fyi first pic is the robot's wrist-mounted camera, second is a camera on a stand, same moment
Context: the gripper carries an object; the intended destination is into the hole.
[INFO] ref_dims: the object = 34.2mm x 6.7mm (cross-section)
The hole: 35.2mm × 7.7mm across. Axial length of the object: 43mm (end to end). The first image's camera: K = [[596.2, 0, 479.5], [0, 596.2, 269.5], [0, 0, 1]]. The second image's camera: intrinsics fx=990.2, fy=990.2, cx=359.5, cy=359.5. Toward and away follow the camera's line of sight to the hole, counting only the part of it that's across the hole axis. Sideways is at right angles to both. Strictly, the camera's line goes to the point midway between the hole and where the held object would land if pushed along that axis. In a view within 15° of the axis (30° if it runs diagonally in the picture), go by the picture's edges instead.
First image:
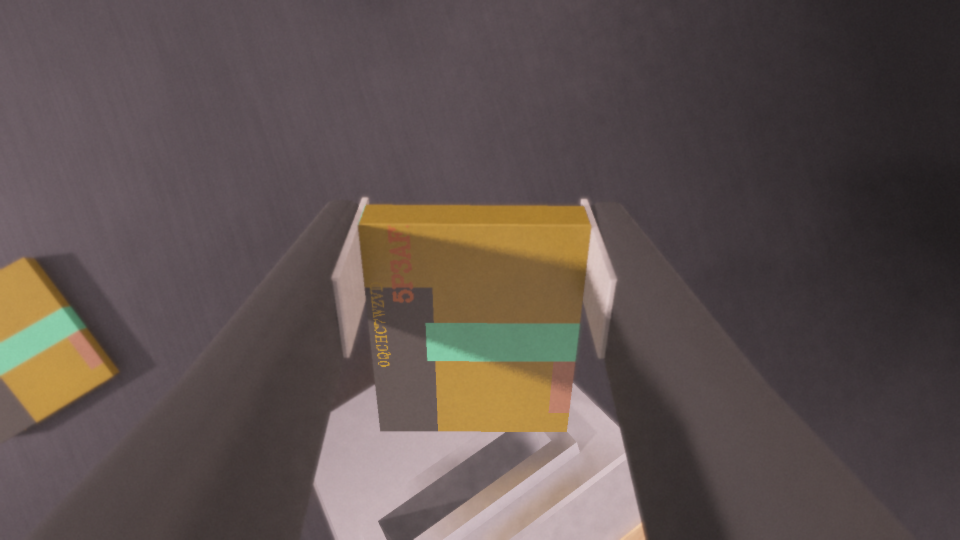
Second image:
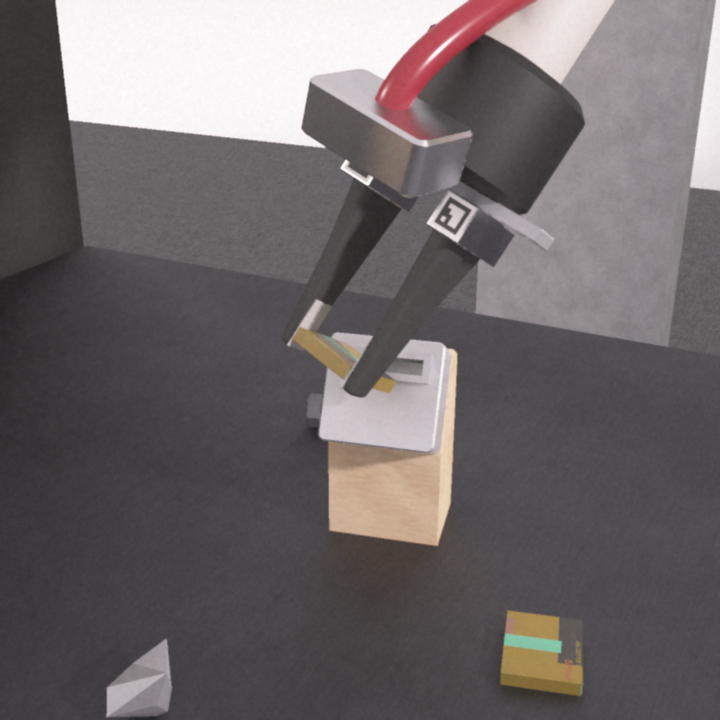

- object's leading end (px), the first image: (473, 418)
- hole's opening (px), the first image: (465, 480)
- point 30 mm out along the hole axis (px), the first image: (412, 381)
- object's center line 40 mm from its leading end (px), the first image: (474, 230)
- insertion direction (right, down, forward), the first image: [0.27, 0.74, 0.62]
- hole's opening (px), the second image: (387, 364)
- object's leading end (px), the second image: (368, 368)
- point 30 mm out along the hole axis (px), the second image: (375, 356)
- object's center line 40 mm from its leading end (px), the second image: (324, 353)
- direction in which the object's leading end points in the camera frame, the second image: [0.49, 0.17, 0.85]
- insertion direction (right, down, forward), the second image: [0.21, 0.12, 0.97]
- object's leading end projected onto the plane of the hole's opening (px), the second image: (372, 370)
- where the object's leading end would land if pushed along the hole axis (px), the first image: (486, 446)
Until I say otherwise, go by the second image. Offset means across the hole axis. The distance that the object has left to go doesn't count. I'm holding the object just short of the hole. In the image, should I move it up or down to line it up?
up
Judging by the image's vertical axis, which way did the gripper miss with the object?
Down
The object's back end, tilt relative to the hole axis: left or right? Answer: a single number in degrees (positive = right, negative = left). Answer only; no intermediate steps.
-17.7
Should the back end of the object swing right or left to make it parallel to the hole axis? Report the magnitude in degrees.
right, 17.7°
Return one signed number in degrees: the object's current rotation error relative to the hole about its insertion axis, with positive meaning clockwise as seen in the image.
29.3
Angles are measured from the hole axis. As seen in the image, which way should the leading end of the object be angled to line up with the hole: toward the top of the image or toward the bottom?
top
